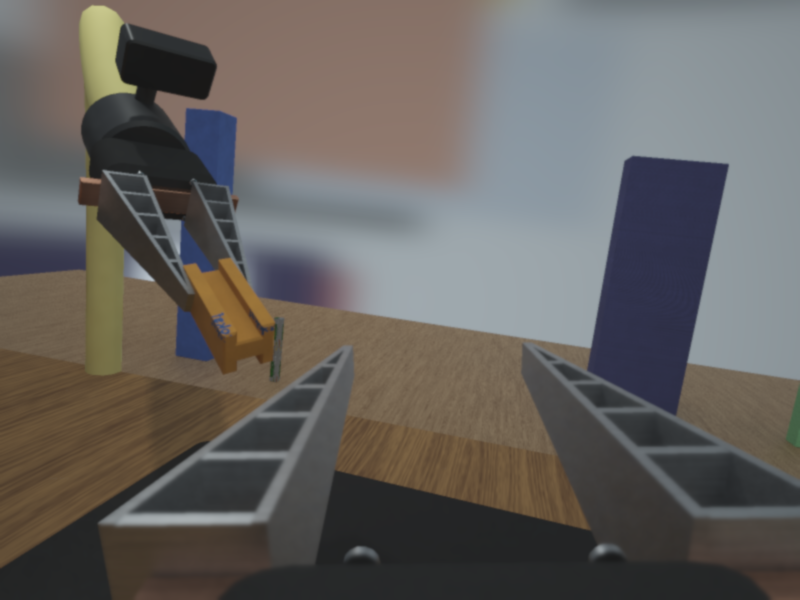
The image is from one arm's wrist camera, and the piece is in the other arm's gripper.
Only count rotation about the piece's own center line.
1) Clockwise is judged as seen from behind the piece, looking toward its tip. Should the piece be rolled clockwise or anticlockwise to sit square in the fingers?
Anticlockwise
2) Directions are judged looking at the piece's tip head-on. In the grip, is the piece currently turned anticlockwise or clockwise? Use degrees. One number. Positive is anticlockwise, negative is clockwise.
+13
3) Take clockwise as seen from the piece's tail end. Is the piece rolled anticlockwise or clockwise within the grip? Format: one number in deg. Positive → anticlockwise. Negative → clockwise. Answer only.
-13
